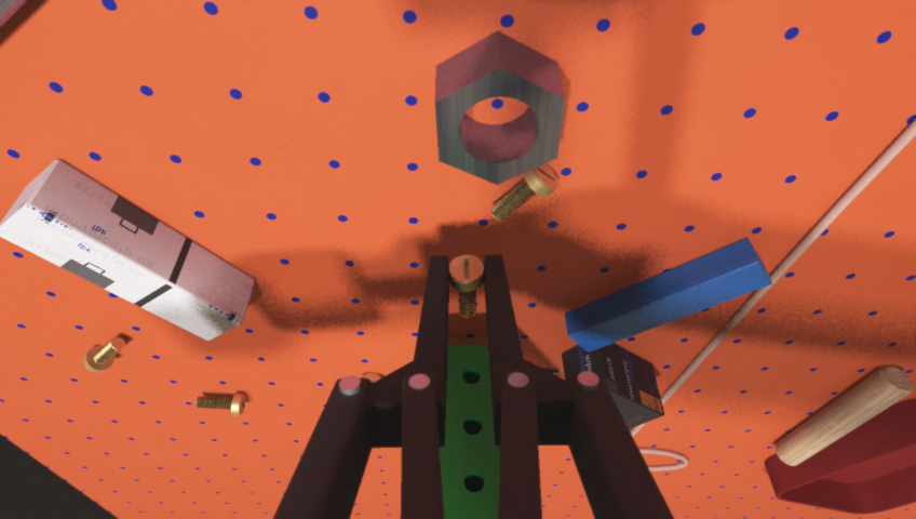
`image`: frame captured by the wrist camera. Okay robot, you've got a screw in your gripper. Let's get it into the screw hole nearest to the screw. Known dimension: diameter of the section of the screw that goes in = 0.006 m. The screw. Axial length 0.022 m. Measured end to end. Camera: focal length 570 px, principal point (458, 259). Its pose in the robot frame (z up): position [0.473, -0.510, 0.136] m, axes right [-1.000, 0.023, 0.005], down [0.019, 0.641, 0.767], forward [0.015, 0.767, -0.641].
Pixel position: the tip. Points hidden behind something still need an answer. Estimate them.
(467, 310)
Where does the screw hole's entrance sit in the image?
(471, 375)
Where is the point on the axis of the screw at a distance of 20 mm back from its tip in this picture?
(466, 272)
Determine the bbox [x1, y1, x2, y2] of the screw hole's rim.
[462, 367, 480, 383]
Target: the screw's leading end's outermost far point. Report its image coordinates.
(467, 303)
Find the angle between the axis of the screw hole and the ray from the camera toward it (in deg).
28.4°
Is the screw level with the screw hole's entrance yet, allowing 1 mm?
no
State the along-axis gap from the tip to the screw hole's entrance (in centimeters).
3.48 cm
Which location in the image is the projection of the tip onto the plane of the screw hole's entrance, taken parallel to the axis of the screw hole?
(468, 364)
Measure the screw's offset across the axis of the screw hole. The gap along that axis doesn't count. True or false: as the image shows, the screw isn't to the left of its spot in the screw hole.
False
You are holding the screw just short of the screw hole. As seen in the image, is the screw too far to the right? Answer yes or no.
No
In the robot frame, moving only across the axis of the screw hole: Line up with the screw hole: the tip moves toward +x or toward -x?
-x
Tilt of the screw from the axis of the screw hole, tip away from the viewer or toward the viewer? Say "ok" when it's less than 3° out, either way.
ok
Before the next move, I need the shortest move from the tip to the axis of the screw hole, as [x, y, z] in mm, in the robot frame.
[-1.1, 0.0, 4.9]
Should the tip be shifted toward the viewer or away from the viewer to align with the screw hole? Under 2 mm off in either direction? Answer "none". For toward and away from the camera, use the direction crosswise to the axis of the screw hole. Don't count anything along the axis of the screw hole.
toward
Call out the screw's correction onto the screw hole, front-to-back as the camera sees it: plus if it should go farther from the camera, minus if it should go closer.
-4.9 mm
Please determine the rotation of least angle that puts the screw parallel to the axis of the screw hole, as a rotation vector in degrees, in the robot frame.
[0, 0, 0]
